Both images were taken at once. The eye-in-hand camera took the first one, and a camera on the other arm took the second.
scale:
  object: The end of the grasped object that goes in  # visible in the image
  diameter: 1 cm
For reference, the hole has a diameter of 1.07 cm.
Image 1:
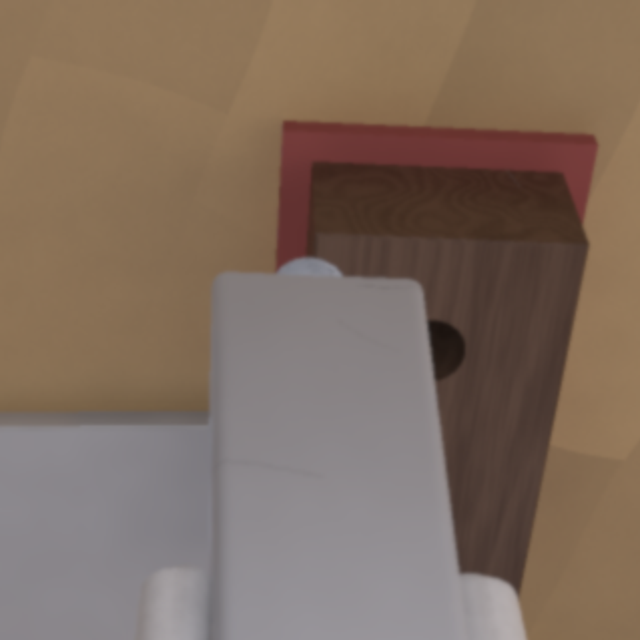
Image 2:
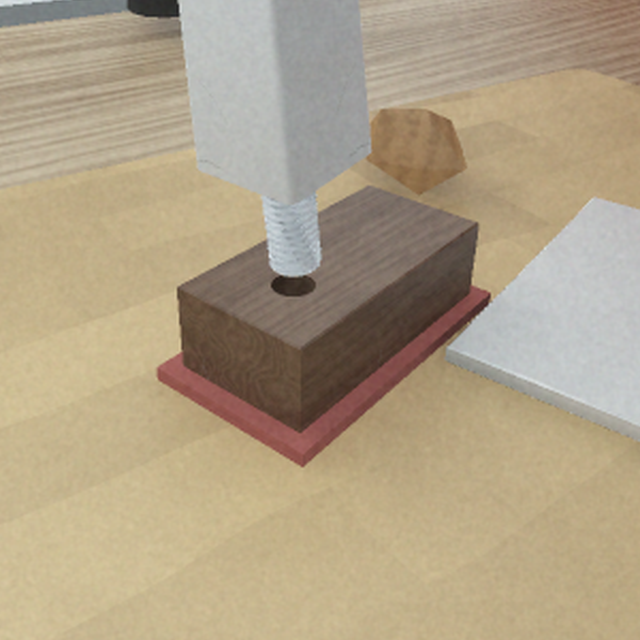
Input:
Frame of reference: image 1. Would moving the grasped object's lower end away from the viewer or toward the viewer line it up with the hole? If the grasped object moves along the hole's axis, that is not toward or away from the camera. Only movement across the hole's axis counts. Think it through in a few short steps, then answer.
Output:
Image 1: leading end at (307, 293), hole at (429, 351)
Image 2: leading end at (295, 262), hole at (293, 284)
Let g be the gap along the axis, d the offset away from image 1's camera, and s the offset to the right in image 1
s ≈ -15.3 mm
In image 1 it looks -9.4 mm out along the axis: 0.54 g + 0.84 d + 0.06 s = -9.4
In image 2 it looks 4.2 mm out along the axis: 0.85 g + 0.45 d + 0.27 s = 4.2
Solving: g = 23.0 mm, d = -24.9 mm
Answer: away
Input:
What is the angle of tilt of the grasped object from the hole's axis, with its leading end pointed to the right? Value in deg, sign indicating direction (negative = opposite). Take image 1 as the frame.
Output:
-1
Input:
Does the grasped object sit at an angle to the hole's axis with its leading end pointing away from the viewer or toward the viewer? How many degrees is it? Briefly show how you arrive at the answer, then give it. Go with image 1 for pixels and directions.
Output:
Leading end at (307, 293)
50 mm back along its center line: (320, 500)
If it were straight, that would be at (316, 558)
The difference has a component of 54.2 px toward the viewer
At about 8.27 px/mm, that's 54.2 / 8.27 = 6.6 mm
Its back end leans asin(6.6 / 50) = 8° that way, so its leading end points away from the viewer
Answer: 8 degrees away
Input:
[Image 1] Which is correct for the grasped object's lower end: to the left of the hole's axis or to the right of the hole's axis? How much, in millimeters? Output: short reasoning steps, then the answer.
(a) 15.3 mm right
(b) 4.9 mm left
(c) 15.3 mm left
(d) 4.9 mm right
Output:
Leading end at (307, 293), hole at (429, 351)
Gap along the axis ≈ 23.2 mm
Pushed straight in, it lands at (304, 208)
Its miss has a component of 108.7 px to the left
Scale that way ≈ 7.1 px/mm
Offset = 108.7 / 7.1 = 15.3 mm
Answer: c
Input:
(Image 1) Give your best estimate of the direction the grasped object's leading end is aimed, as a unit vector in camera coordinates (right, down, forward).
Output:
[-0.02, -0.50, 0.87]
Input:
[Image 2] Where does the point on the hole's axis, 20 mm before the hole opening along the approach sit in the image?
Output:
(293, 209)
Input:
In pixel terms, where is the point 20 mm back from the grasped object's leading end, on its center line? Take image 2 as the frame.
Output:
(286, 170)
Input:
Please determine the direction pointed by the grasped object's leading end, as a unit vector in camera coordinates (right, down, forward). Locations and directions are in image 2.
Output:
[0.04, 0.81, 0.59]
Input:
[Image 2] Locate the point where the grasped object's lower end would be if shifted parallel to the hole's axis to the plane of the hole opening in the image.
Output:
(295, 360)
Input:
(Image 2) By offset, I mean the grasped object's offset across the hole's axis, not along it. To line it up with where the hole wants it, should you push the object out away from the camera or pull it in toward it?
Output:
Push out
